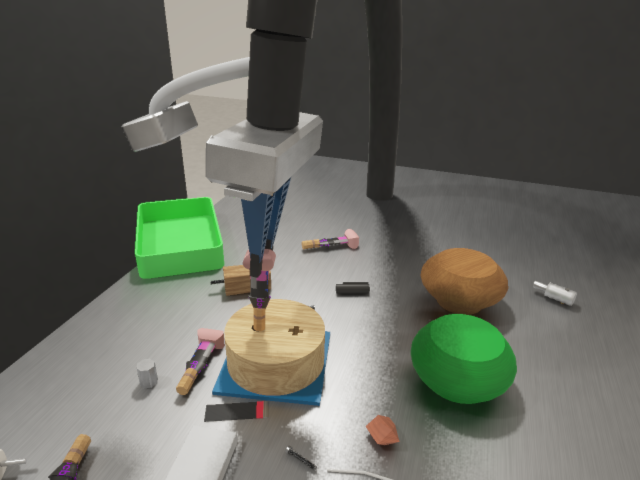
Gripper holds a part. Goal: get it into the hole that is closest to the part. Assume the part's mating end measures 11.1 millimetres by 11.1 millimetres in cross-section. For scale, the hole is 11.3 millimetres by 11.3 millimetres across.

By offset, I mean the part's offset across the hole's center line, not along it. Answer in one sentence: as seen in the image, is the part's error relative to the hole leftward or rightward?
Its error is rightward.

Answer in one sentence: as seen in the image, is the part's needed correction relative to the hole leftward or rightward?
Its needed correction is leftward.

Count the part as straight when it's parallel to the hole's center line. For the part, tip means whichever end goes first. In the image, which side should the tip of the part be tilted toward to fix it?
Right

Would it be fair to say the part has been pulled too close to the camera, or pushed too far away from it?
pulled

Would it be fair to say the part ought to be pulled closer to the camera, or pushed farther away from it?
pushed

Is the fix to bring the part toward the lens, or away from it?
Away from the lens, 2.8 mm.

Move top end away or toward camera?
toward
